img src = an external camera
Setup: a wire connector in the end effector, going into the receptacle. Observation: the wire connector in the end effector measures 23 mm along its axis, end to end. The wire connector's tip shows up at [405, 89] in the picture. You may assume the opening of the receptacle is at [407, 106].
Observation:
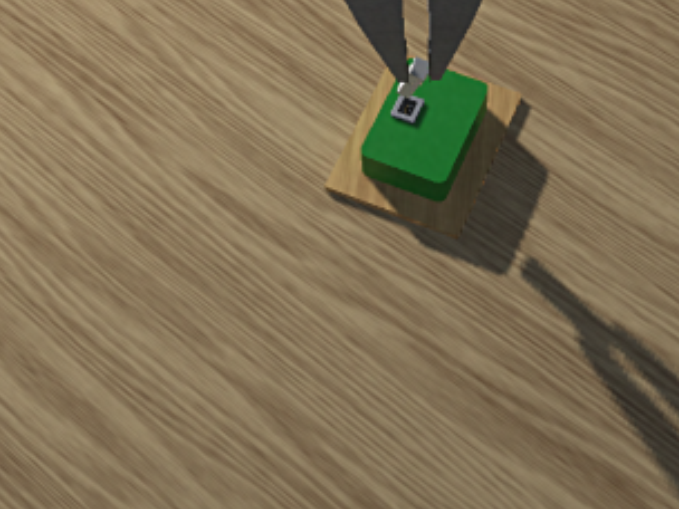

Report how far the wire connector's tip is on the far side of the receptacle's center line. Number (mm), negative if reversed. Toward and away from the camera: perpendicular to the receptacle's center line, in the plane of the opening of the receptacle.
-2.1
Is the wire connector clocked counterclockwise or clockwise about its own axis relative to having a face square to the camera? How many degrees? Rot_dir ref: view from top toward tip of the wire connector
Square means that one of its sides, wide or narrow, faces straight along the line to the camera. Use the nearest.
Hard to tell from this view: somewhere between 0 degrees and 35 degrees counterclockwise. A closer look or another angle would help.
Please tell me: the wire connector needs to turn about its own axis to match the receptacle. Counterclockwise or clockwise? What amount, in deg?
Unclear from this view: probably between 29 degrees clockwise and 7 degrees counterclockwise. I'd look again from closer, or from another side.
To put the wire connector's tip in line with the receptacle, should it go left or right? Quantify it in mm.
0.9 mm right
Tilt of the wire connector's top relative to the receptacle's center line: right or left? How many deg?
18 degrees right
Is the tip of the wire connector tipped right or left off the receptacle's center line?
Left
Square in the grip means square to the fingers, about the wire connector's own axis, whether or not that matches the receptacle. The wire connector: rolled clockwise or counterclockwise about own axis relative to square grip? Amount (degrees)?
Can't tell exactly from this view: somewhere between 46 degrees clockwise and 10 degrees clockwise. I'd look again from closer, or from another side.
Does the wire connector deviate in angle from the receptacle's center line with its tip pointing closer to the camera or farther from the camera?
Farther
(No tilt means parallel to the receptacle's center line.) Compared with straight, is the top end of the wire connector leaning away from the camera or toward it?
Toward
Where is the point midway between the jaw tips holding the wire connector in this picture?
[418, 75]
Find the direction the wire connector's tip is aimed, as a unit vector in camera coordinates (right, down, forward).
[-0.30, 0.45, 0.84]
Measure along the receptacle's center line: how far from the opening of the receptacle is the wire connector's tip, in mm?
18.8 mm
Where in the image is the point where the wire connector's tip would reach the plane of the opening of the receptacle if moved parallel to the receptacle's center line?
[405, 110]
